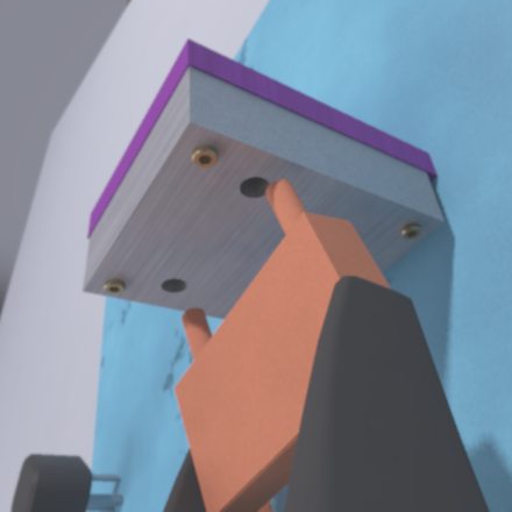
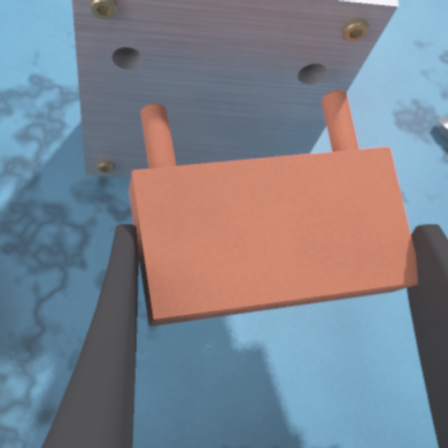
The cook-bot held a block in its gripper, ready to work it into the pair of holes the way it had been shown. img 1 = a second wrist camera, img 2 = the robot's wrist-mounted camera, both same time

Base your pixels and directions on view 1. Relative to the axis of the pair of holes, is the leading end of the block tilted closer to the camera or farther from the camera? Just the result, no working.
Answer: Farther
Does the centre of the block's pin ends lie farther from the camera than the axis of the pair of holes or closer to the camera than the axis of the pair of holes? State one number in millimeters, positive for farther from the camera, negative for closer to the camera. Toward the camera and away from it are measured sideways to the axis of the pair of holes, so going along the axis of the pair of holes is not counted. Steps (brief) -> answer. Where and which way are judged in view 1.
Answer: View 1: leading end at (231, 255), pair of holes at (210, 241)
View 2: leading end at (245, 101), pair of holes at (221, 66)
Let g be the gap along the axis, d the offset away from view 1's camera, and s the offset to the right in view 1
s ≈ 4.1 mm
In view 1 it looks 3.0 mm out along the axis: 0.79 g + 0.61 d - 0.01 s = 3.0
In view 2 it looks 4.5 mm across the axis (right is positive): -0.96 d + 0.29 s = 4.5
Solving: g = 6.5 mm, d = -3.4 mm
Answer: -3.4
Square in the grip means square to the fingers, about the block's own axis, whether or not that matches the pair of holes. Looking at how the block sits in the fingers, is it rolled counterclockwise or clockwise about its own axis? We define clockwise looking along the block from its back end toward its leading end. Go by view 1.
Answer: Clockwise
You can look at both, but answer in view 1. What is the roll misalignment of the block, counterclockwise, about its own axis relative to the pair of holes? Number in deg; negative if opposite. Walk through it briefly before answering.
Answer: Across its leading end, its midline runs from (221, 254) to (241, 256)
Matched to the pair of holes, that would run from (220, 254) to (241, 256)
So it's rolled about 1° clockwise
Answer: -1
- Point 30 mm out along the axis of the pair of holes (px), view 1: (215, 373)
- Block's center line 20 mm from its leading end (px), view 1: (264, 336)
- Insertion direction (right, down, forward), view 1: [-0.14, -0.78, 0.61]
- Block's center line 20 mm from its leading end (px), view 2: (263, 196)
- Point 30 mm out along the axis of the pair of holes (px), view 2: (226, 199)
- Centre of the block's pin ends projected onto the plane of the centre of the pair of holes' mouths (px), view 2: (244, 75)
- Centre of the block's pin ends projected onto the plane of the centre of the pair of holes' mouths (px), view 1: (229, 230)
